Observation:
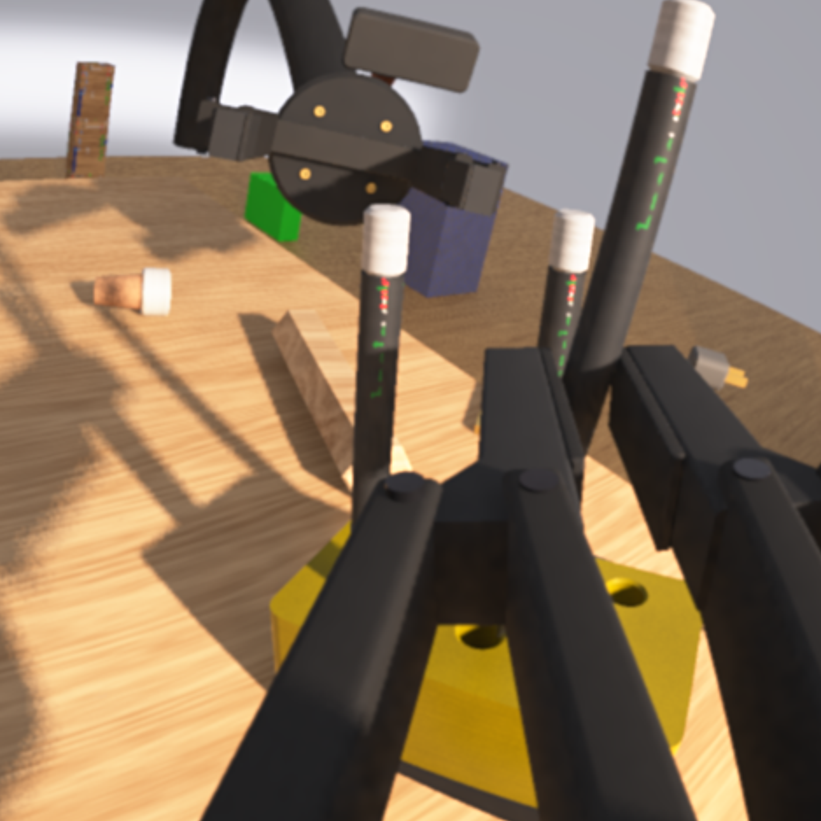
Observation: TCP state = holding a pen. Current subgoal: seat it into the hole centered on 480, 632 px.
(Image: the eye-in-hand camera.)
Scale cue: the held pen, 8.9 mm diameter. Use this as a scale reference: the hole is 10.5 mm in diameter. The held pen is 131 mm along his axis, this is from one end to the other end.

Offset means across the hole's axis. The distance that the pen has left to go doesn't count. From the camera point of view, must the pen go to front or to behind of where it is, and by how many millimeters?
To behind, 10 mm
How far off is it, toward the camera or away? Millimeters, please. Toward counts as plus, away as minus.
+10 mm
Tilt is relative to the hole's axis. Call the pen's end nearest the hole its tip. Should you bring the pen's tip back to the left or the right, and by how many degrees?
The right, 7°
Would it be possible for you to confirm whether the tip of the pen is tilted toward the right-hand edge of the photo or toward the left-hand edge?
It is tilted toward the left-hand edge.
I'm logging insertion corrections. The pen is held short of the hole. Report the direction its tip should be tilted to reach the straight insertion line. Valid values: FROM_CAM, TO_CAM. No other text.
FROM_CAM
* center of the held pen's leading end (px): [498, 635]
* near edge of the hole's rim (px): [477, 646]
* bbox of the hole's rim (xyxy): [458, 617, 502, 647]
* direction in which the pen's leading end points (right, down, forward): [-0.22, 0.92, 0.32]
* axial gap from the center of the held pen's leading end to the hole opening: 10 mm
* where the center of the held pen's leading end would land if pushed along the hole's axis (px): [492, 664]
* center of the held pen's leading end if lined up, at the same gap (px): [485, 603]
